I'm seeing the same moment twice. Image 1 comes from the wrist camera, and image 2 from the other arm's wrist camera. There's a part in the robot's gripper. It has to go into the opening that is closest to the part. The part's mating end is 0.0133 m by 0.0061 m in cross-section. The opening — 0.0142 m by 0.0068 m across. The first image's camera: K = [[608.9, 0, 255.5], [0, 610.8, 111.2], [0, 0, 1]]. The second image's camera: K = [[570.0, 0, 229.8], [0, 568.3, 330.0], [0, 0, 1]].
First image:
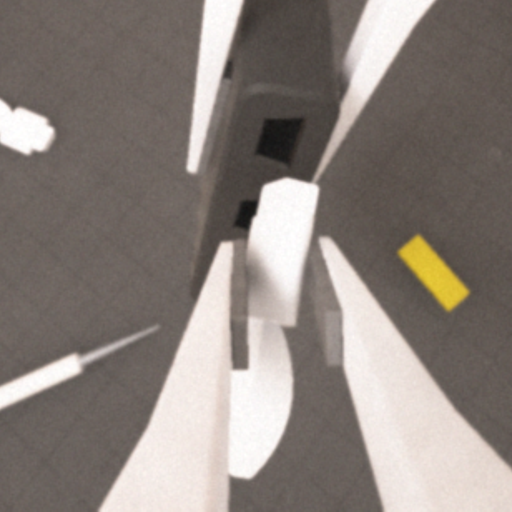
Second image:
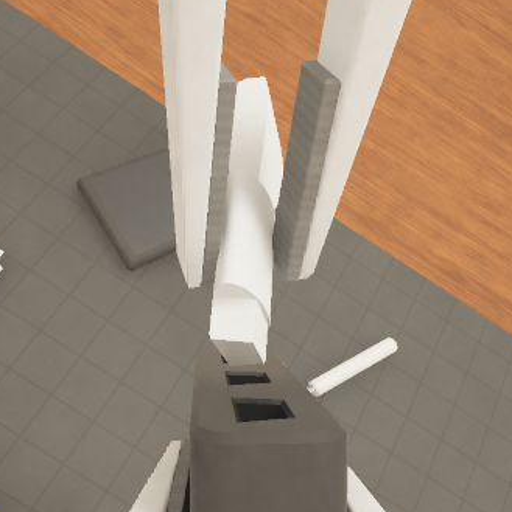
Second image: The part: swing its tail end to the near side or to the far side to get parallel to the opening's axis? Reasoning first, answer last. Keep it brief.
If it were straight, the part would be seen about 83° from end-on
It's seen about 108° from end-on
Its tail end leans 108 - 83 = 25° to the far side, so its leading end points to the near side
Final answer: near side
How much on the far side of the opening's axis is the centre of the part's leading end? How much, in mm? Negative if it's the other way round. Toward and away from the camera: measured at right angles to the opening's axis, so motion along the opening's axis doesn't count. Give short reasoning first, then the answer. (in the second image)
The second image: leading end at (239, 353), opening at (261, 408)
The first image: leading end at (288, 186), opening at (278, 142)
Let g be the gap along the axis, d the offset away from the second image's camera, and s the offset to the right in the second image
s ≈ -3.2 mm
In the second image it looks 8.2 mm out along the axis: 0.97 g + 0.22 d = 8.2
In the first image it looks 8.6 mm out along the axis: 0.73 g + 0.65 d - 0.2 s = 8.6
Solving: g = 7.6 mm, d = 3.7 mm
Final answer: 3.7
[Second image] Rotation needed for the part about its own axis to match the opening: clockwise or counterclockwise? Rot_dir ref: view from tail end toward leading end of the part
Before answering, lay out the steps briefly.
Across its leading end, its midline runs from (221, 353) to (258, 353)
Matched to the opening, that would run from (220, 351) to (259, 355)
So it's rolled about 16° clockwise
Final answer: counterclockwise
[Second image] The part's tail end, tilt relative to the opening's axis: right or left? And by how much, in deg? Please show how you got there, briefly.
Leading end at (239, 353)
30 mm back along its center line: (252, 185)
If it were straight, that would be at (239, 149)
The difference has a component of 12.4 px right
At about 6.37 px/mm, that's 12.4 / 6.37 = 1.9 mm
Its tail end leans asin(1.9 / 30) = 4° that way, so its leading end points left
Final answer: right, 4 degrees
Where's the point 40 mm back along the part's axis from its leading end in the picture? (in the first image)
(244, 408)
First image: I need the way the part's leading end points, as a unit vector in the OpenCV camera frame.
[0.21, -0.91, 0.35]
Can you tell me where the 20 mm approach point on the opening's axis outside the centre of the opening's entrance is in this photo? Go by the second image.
(261, 269)
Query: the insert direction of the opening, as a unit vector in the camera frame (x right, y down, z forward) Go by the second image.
[0.00, 1.00, 0.09]
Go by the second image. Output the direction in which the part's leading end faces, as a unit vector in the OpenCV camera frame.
[-0.08, 0.93, -0.35]
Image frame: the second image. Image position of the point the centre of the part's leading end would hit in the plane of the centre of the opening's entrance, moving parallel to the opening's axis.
(239, 402)
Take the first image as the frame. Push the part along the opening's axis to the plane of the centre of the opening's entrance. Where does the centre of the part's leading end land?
(288, 157)
